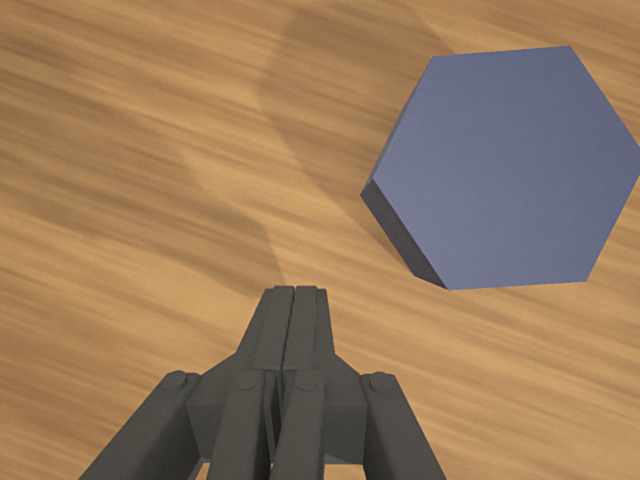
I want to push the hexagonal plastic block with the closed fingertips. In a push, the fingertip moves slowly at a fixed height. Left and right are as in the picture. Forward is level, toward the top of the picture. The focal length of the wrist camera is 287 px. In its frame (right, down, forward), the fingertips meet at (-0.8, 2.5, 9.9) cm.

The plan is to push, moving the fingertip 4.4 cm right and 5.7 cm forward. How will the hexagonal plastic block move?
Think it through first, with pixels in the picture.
The push goes from (296, 312) to (424, 145).
In the picture, it goes mostly up.
The center of mass is at (479, 180).
The push's line passes left of the center of mass.
Pushing up, left of the center of mass, turns it clockwise.
Answer: It slides, and turns clockwise by about 30° (seen from above).
